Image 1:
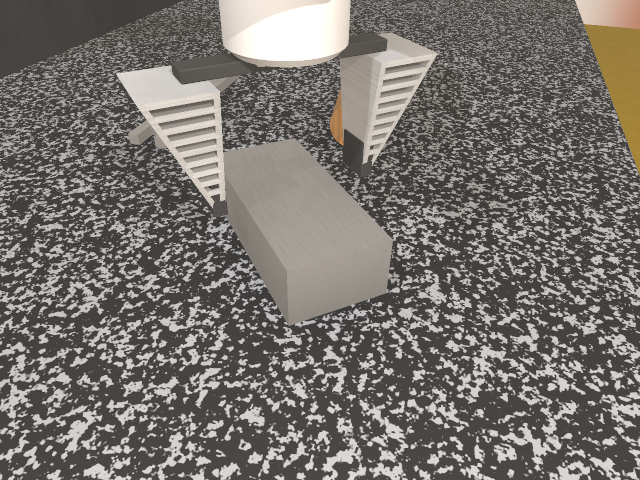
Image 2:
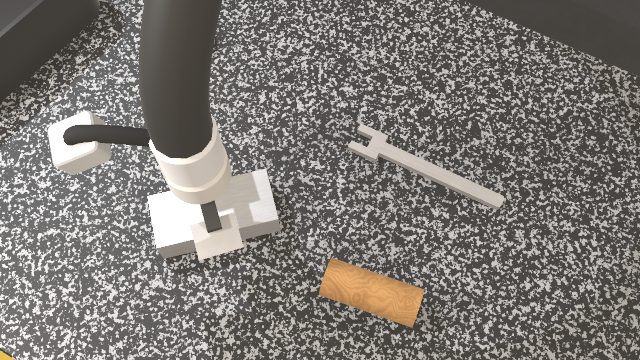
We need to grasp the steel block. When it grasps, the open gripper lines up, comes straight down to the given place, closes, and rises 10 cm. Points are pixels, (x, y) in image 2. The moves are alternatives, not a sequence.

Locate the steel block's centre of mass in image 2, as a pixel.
[214, 213]

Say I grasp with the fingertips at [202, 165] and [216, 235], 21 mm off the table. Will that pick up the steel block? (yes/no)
no

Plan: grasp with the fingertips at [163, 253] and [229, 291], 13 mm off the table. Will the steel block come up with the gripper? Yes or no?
No
